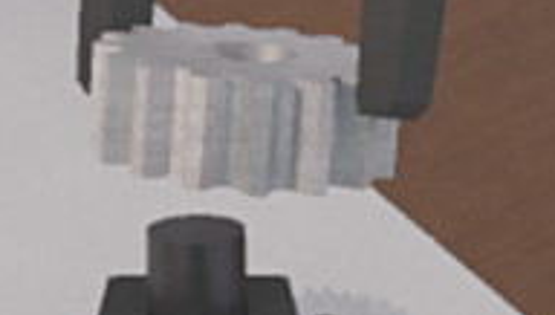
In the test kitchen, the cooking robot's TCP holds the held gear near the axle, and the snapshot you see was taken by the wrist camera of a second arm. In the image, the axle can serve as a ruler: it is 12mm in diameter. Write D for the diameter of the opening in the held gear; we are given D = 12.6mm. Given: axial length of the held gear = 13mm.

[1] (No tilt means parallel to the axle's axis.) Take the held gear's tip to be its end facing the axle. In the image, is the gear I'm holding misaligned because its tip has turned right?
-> No
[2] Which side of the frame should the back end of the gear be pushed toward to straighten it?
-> Left
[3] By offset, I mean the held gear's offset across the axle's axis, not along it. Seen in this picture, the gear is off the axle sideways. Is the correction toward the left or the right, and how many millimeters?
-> Toward the left, 5.7 mm
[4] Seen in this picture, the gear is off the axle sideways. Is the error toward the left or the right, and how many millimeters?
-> Toward the right, 5.7 mm
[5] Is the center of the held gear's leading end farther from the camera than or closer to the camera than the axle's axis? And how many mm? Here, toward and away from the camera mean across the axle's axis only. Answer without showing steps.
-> farther, 7.1 mm
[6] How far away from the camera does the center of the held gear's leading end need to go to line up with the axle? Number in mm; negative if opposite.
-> -7.1
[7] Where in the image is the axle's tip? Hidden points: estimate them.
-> (195, 228)
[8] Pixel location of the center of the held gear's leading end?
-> (240, 153)
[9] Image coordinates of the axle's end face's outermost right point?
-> (246, 227)
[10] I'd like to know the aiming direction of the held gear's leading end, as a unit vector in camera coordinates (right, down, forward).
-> [-0.07, 0.99, 0.07]
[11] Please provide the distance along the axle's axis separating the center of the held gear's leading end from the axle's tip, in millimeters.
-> 7.2 mm
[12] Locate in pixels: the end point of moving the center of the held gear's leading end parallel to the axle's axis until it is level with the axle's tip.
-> (242, 210)
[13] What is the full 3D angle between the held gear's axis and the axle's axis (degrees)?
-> 5°
